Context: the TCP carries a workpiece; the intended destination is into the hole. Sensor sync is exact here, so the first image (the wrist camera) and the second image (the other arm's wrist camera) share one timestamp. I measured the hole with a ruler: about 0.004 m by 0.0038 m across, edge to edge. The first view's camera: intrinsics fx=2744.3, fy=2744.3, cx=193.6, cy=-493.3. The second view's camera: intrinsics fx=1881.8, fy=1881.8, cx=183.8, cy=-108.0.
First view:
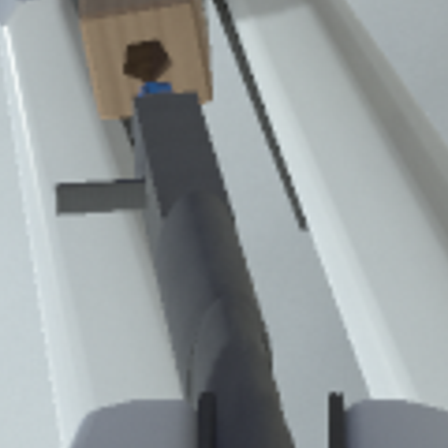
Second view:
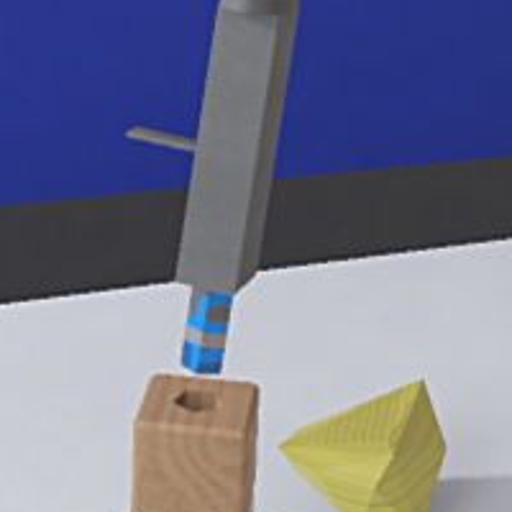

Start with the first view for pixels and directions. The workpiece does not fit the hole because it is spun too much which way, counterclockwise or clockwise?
clockwise
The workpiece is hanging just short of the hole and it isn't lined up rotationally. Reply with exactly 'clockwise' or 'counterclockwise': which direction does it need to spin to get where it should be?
counterclockwise
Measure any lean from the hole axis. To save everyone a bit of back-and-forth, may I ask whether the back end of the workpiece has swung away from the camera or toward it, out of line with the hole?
Toward
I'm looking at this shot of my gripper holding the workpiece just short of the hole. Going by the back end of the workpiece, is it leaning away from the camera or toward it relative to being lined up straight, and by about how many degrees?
Toward the camera, 7.1°
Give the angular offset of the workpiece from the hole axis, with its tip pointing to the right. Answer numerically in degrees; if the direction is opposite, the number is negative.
-4.9
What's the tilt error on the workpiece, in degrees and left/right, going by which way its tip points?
4.9° left
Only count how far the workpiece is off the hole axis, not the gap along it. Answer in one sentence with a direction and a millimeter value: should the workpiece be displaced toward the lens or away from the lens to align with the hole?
It should be displaced 1.4 mm toward the lens.
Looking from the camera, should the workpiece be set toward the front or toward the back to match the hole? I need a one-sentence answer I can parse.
It should be set toward the front.
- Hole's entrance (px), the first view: (146,61)
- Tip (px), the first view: (156,99)
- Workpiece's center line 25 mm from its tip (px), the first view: (193,241)
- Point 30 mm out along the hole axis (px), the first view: (151,280)
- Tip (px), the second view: (202,367)
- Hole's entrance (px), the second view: (198,400)
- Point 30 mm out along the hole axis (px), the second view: (211,30)
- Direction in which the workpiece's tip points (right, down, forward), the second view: [-0.15, 0.98, 0.10]
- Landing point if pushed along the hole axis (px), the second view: (200,409)
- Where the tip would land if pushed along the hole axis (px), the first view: (155,77)
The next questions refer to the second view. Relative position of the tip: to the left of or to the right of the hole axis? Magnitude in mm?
0.2 mm right
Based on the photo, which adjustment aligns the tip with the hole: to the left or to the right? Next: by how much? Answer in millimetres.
0.2 mm left
